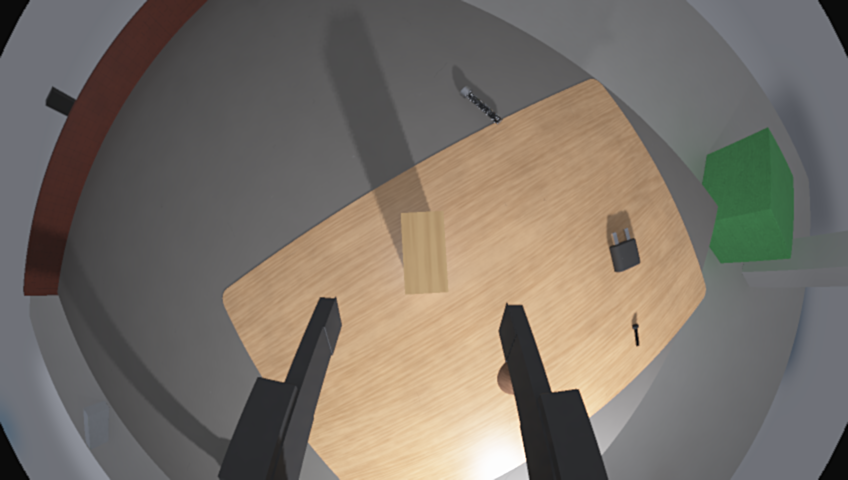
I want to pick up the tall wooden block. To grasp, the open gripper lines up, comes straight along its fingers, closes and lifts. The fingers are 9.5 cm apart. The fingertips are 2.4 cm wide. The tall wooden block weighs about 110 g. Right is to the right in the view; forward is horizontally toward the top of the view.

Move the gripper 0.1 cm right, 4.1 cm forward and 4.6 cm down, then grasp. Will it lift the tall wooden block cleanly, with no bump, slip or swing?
Yes.

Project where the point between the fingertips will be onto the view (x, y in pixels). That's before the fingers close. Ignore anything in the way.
[421, 249]

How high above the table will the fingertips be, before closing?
9.9 cm

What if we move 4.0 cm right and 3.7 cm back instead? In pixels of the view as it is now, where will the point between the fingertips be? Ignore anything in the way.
[487, 374]

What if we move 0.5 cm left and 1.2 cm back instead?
[411, 336]
